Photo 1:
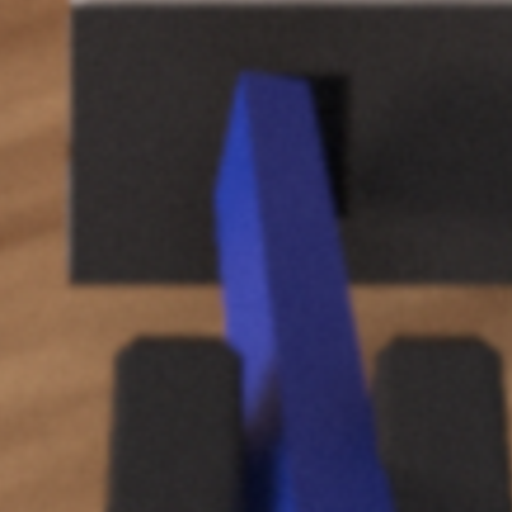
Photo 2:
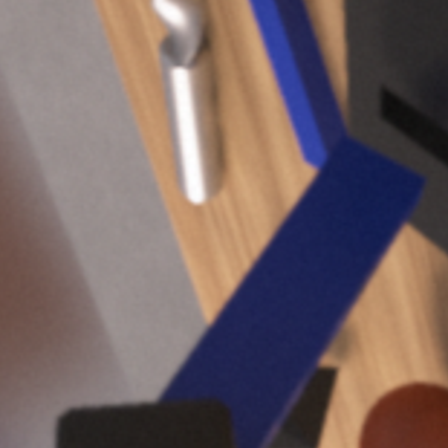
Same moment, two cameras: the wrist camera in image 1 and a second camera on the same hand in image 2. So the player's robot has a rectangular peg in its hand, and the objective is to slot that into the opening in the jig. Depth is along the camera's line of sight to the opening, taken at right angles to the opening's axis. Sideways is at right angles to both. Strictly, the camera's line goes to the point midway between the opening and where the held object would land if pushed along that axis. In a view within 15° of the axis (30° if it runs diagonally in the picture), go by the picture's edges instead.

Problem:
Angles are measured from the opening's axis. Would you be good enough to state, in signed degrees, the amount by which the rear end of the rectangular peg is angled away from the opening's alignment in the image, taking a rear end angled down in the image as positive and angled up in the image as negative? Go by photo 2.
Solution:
+14°
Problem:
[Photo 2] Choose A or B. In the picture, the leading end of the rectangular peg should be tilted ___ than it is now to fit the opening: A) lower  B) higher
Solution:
A
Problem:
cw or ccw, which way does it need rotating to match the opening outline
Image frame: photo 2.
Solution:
ccw
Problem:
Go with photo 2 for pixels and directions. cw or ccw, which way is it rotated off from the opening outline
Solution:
cw
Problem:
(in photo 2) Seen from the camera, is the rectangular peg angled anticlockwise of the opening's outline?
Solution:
No
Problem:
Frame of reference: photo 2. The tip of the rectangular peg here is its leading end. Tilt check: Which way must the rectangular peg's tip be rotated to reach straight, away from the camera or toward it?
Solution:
The tip must be rotated 12° toward the camera.
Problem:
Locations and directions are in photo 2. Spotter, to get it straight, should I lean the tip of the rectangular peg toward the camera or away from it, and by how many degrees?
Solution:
Toward the camera, 12°
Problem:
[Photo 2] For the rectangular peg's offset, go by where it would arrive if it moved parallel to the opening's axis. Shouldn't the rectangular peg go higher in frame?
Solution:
Yes
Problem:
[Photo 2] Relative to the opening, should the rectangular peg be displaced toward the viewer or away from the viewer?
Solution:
Toward the viewer
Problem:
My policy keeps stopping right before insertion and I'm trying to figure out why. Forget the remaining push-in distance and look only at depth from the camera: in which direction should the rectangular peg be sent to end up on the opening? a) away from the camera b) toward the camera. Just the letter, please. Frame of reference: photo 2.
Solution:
b
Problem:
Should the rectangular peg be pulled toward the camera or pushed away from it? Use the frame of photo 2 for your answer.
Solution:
pulled
